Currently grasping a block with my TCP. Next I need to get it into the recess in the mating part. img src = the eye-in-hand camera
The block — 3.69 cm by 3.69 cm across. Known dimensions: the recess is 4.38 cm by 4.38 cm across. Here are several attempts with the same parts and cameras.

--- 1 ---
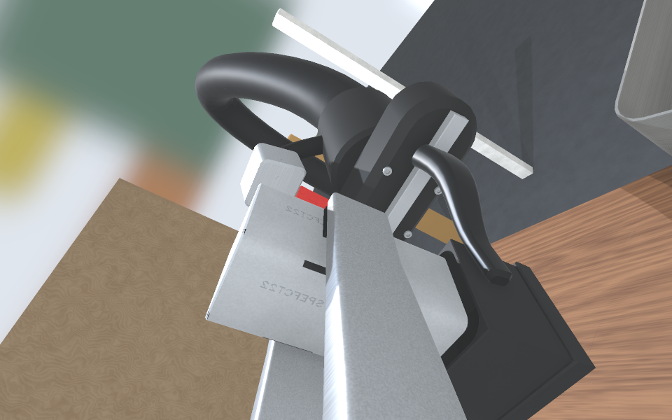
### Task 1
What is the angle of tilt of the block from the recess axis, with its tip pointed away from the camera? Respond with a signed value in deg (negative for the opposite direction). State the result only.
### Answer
0

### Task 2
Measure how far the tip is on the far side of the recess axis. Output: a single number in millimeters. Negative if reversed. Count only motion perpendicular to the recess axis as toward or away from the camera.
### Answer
0.0
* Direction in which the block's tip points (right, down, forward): [0.90, 0.37, 0.23]

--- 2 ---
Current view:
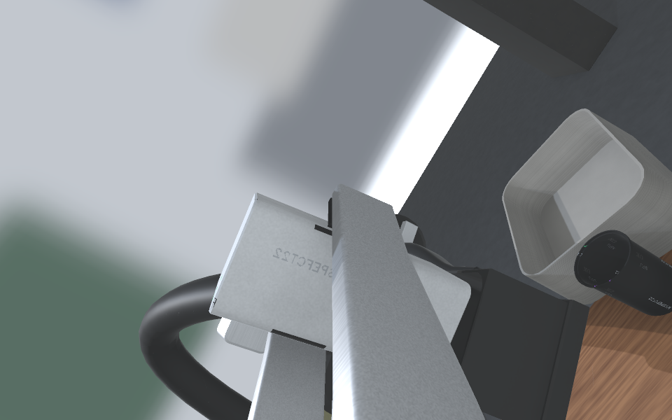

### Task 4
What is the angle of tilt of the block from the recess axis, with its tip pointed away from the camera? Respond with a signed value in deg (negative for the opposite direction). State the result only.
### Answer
7

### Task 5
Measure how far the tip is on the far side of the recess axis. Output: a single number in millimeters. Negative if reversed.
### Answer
-7.9
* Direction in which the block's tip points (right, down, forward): [0.90, 0.37, 0.23]

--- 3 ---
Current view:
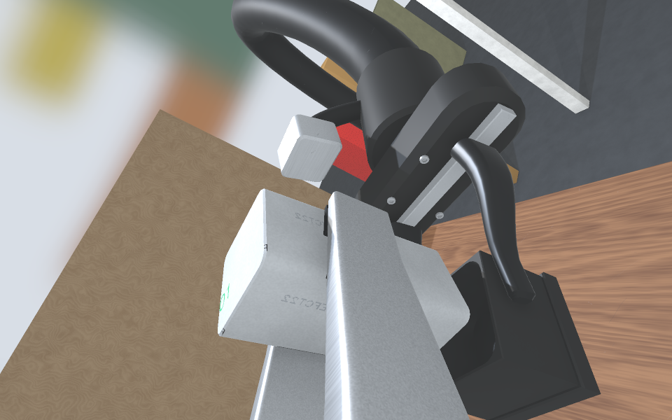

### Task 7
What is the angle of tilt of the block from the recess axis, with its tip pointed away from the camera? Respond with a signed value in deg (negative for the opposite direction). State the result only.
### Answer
10

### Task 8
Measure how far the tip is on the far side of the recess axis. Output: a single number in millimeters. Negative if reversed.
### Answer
0.2
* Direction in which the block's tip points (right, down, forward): [0.85, 0.32, 0.41]

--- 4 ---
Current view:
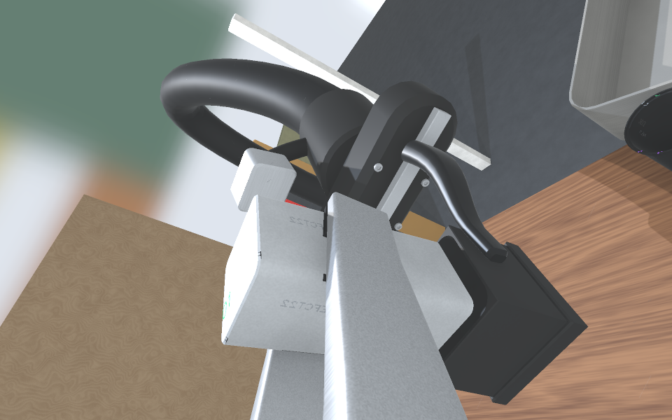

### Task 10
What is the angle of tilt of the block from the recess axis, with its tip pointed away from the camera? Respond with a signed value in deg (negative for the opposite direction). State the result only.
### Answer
4

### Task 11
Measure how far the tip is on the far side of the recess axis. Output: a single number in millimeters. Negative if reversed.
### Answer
-2.9
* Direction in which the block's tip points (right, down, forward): [0.89, 0.24, 0.39]

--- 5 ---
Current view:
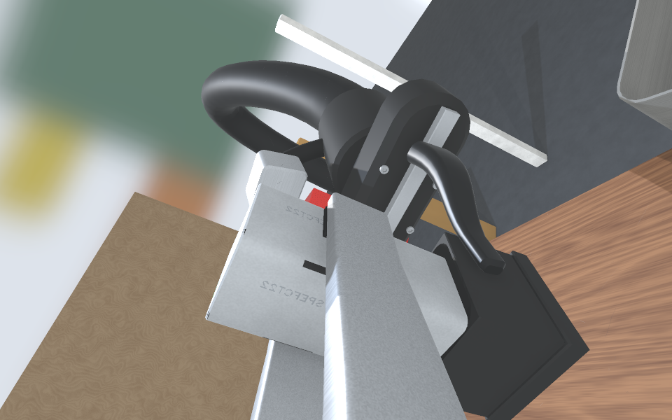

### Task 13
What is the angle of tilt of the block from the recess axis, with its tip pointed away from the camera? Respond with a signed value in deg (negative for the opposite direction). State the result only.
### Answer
3

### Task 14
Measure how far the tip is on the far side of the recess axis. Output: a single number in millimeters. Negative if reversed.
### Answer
-4.1
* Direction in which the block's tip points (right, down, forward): [0.90, 0.37, 0.23]

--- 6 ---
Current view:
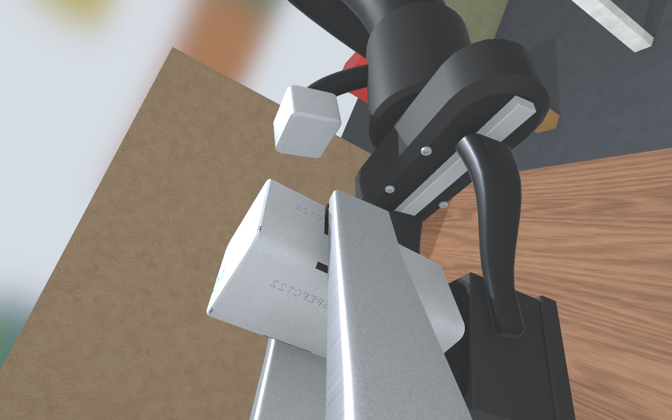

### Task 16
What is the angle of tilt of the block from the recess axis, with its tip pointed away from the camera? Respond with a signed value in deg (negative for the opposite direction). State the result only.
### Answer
6

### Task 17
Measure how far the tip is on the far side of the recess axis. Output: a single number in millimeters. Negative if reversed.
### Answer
2.1
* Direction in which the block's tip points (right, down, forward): [0.84, 0.43, 0.32]
